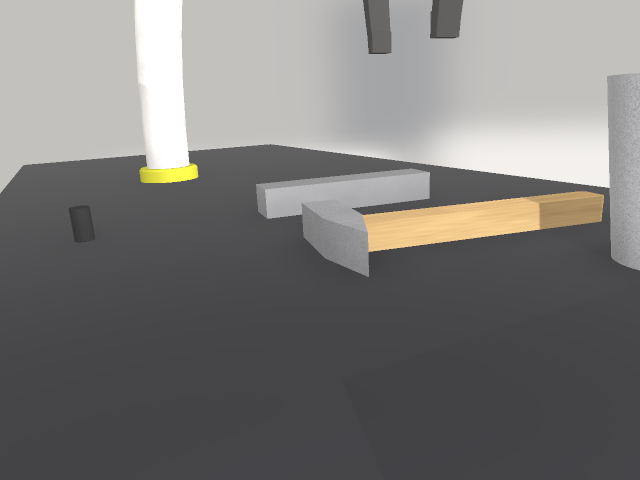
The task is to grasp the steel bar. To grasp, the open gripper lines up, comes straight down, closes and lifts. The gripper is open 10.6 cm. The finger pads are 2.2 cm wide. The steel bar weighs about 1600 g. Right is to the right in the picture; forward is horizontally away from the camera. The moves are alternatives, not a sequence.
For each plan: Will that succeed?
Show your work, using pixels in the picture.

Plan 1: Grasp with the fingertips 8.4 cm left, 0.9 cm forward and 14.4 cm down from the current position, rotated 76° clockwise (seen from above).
Open fingertips: [281, 208] and [365, 193]
Their height above the table: 0.9 cm
Way in: a finger hits the steel bar at [358, 174].
Answer: No

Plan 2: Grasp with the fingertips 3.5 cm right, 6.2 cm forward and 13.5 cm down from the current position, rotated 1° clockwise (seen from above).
Open fingertips: [406, 173] and [458, 185]
Their height above the table: 1.7 cm
Way in: clear.
Between the pads: nothing. They close 0.5 cm to the side of it.
Answer: No
